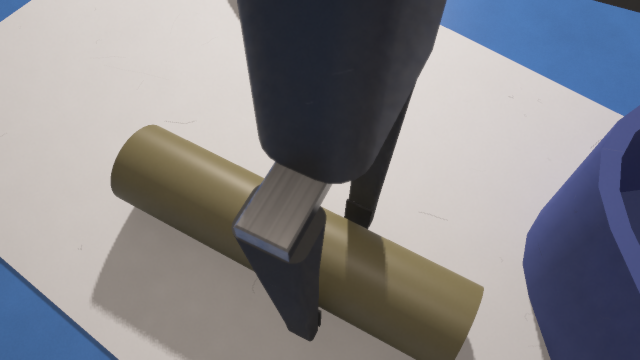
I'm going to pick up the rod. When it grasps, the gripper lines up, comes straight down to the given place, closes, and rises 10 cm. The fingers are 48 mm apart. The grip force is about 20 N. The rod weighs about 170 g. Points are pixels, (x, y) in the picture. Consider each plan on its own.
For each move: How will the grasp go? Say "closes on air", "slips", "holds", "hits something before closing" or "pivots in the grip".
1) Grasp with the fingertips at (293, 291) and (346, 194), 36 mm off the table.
slips
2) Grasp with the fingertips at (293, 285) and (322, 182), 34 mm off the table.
slips
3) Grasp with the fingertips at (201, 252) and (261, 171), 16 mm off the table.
holds
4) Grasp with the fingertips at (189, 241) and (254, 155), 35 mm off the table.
slips
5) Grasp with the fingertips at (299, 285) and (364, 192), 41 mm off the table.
closes on air
